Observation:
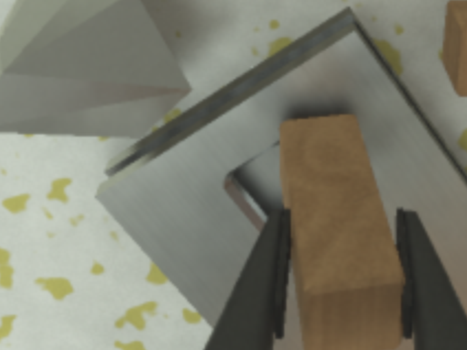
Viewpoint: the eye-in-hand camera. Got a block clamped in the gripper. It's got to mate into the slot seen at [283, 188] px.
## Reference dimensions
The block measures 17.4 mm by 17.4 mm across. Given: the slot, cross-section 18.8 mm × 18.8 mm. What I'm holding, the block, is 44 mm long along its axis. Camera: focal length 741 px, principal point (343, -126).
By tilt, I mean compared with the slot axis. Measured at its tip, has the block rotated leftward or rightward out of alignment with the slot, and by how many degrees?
Leftward, 5°

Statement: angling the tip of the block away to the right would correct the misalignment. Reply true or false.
true

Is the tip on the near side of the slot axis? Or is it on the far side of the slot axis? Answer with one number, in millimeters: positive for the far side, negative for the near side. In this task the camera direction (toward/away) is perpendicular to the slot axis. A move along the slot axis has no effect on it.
-12.6

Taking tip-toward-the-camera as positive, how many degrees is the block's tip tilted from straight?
7 degrees

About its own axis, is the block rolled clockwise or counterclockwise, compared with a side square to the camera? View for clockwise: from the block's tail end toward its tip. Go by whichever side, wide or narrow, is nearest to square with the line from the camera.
clockwise

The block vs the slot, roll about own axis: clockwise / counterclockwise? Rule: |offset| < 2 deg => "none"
clockwise

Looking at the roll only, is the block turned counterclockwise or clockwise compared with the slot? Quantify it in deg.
clockwise, 33 deg

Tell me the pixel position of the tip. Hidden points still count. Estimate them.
(317, 146)

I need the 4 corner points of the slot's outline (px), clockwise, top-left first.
(226, 181), (294, 138), (339, 196), (272, 237)

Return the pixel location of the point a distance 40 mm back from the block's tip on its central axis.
(350, 300)

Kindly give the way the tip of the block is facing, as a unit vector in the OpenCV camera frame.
[-0.18, -0.34, 0.92]

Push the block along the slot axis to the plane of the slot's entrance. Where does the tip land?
(317, 138)
